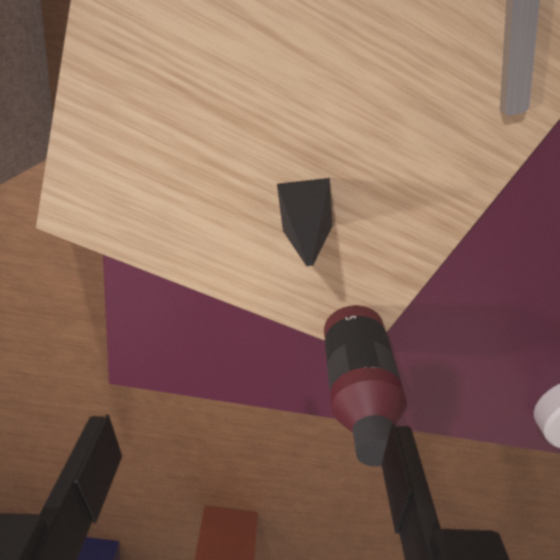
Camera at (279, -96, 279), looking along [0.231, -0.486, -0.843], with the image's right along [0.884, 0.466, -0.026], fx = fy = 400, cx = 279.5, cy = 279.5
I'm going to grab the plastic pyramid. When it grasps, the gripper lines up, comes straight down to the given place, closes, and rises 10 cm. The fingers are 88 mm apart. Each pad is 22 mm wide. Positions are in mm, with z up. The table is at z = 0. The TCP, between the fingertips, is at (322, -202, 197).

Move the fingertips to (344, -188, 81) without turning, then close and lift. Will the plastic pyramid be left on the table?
No.
